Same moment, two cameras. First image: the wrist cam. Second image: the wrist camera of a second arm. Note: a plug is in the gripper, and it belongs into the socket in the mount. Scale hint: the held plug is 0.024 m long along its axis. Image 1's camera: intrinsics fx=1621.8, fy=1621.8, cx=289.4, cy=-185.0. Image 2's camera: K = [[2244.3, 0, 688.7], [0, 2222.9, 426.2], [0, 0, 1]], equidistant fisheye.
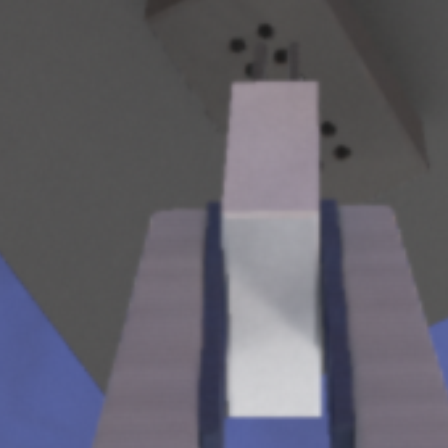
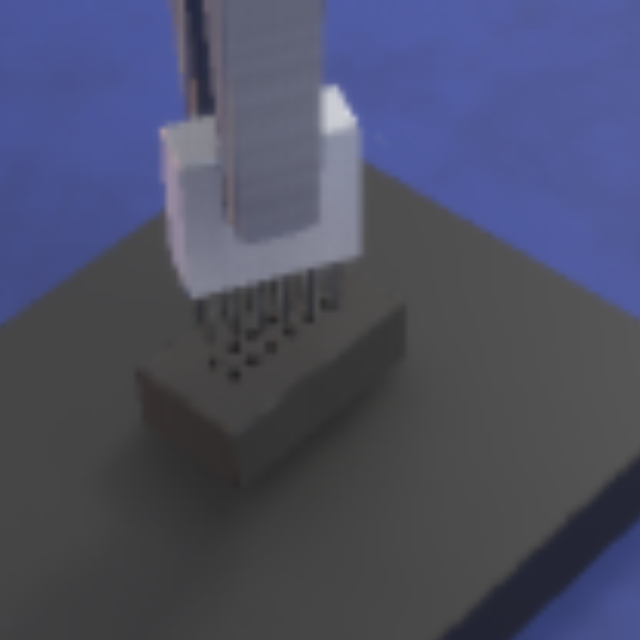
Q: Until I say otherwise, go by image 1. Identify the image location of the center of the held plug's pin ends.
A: (278, 119)
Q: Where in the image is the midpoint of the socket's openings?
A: (290, 100)
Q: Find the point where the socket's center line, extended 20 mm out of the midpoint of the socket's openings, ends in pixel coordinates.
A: (294, 254)
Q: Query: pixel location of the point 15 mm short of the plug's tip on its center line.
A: (275, 236)
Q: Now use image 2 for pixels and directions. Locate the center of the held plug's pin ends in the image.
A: (269, 315)
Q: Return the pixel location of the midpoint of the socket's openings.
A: (271, 332)
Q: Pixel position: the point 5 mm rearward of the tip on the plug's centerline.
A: (267, 278)
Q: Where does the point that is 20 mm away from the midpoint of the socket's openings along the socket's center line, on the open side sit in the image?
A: (259, 175)
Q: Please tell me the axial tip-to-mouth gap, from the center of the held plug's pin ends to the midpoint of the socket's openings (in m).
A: 0.003 m
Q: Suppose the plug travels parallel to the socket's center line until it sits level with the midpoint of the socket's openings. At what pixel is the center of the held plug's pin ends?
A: (271, 339)
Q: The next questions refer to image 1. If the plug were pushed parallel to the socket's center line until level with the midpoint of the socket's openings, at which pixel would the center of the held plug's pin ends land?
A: (278, 97)
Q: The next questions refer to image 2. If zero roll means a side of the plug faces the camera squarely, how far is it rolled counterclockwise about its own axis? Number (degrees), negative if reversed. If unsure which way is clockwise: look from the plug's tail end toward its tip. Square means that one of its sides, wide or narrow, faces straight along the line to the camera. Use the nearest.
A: 15
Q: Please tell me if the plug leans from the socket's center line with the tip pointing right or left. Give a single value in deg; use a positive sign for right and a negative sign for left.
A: -1
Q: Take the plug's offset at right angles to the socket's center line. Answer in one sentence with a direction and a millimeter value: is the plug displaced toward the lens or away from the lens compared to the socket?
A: It is displaced 1 mm toward the lens.
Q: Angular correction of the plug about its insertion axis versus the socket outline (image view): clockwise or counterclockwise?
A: counterclockwise
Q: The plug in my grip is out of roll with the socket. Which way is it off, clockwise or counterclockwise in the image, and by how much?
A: Clockwise, by 28°.
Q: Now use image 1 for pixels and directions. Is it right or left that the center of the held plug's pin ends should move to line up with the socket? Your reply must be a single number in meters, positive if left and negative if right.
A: -0.001
